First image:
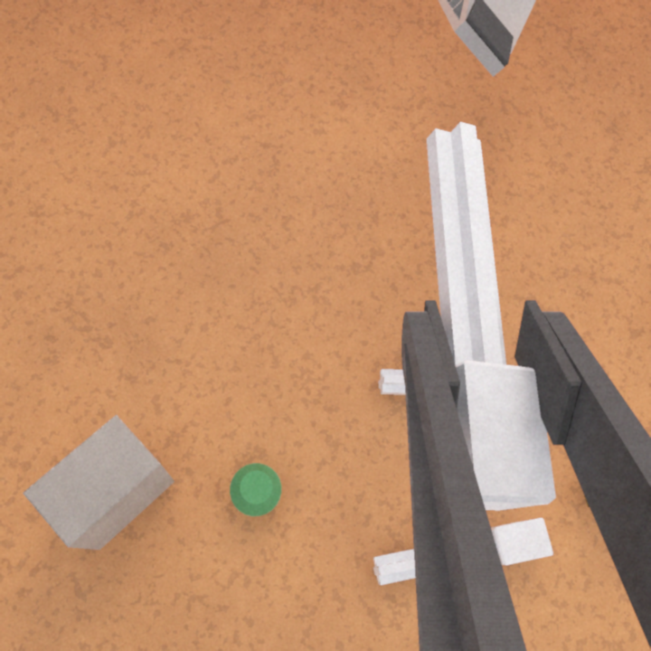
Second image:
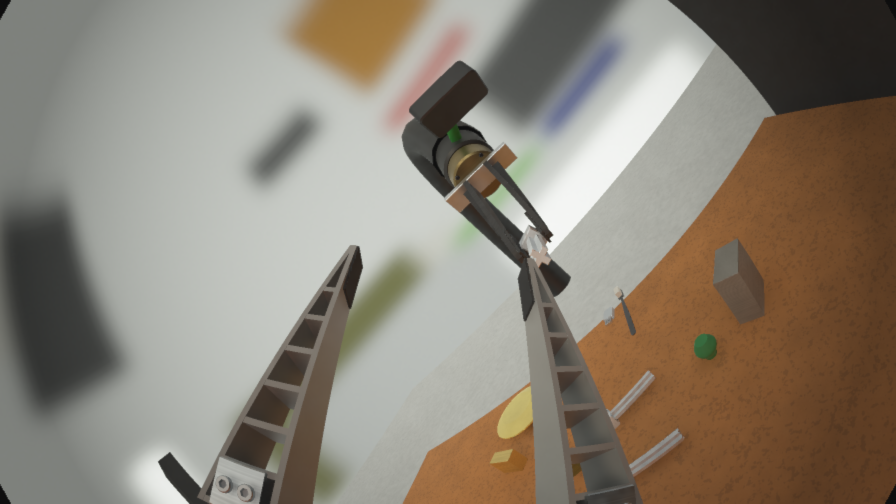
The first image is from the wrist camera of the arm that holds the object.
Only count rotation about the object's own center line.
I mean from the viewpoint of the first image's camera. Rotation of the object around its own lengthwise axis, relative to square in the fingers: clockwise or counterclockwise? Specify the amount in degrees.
clockwise, 21°
